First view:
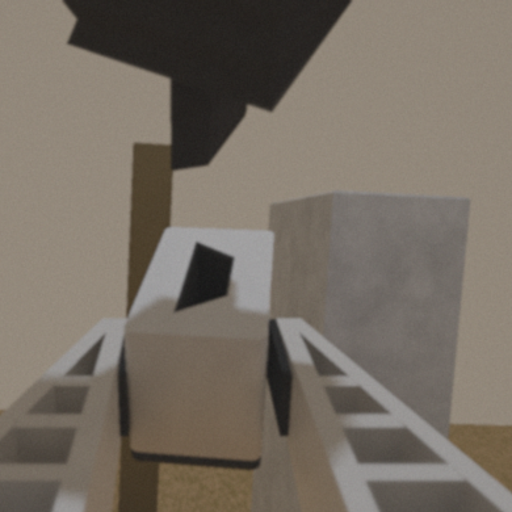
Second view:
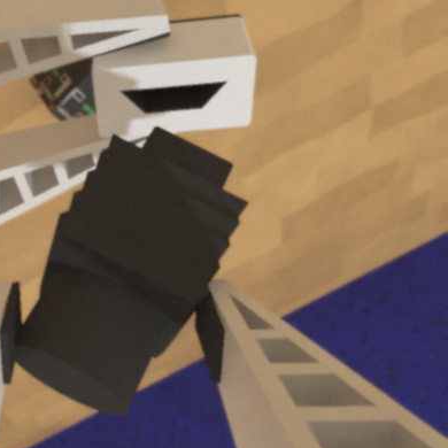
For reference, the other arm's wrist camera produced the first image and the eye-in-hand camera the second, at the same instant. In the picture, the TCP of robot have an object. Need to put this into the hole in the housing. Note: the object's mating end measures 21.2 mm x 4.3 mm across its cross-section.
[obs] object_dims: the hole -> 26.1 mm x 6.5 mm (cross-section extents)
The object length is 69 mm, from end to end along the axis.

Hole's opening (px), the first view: (208, 274)
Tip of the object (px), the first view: (215, 136)
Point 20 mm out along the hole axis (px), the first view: (209, 157)
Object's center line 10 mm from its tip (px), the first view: (218, 82)
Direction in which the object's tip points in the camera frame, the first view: [-0.01, 0.59, 0.81]
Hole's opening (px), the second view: (173, 98)
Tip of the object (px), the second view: (191, 149)
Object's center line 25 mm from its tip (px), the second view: (153, 220)
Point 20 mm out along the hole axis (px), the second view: (179, 142)
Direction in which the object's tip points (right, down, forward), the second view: [0.44, -0.73, 0.52]
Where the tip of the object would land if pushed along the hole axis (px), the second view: (183, 100)
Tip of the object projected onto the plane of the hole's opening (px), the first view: (214, 267)
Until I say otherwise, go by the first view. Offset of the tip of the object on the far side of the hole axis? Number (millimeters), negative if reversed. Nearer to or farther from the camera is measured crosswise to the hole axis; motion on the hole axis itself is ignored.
3
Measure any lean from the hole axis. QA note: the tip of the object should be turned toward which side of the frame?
Right
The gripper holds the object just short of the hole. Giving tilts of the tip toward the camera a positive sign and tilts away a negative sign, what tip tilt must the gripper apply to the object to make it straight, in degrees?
+26°
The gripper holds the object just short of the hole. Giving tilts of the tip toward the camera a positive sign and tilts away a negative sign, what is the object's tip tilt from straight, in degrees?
-26°
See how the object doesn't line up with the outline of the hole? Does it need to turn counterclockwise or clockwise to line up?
counterclockwise
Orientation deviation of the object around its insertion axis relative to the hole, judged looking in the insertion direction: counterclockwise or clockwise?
clockwise
